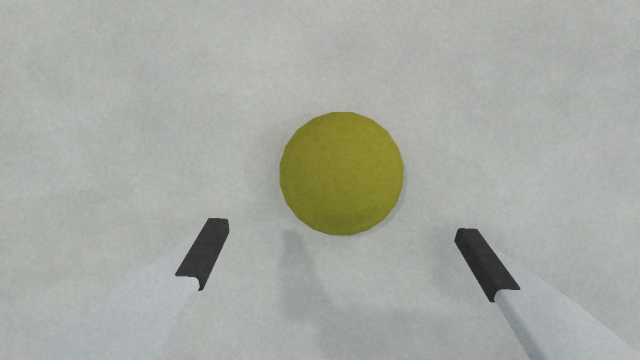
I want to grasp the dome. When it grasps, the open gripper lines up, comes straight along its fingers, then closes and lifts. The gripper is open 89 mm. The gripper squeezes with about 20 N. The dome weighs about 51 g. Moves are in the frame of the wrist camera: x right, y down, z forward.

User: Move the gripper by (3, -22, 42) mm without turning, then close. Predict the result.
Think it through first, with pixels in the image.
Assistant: Open fingertips: (257, 171) and (424, 178)
Their height above the table: 10 mm
Way in: clear.
The fingers overlap it by 25 mm from their tips.
Width at the pads: 65 mm
Once gripped, the pads press on it about 15° from head-on.
Weight: about 51 g
Center of mass: (342, 176)
The pads can hold that.
Answer: It's held firmly, and lifts cleanly.

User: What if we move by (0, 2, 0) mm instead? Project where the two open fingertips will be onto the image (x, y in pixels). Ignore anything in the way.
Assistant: (229, 231) and (455, 240)

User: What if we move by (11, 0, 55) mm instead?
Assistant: (277, 211) and (432, 217)

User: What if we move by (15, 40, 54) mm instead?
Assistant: (283, 280) and (439, 286)

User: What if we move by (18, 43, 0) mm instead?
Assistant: (274, 334) and (500, 343)

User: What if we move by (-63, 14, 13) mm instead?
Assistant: (94, 252) and (298, 260)

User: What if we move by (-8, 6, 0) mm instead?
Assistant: (209, 240) and (435, 250)

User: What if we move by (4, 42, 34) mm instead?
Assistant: (257, 299) and (433, 306)

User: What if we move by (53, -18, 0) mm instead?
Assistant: (364, 179) and (590, 188)
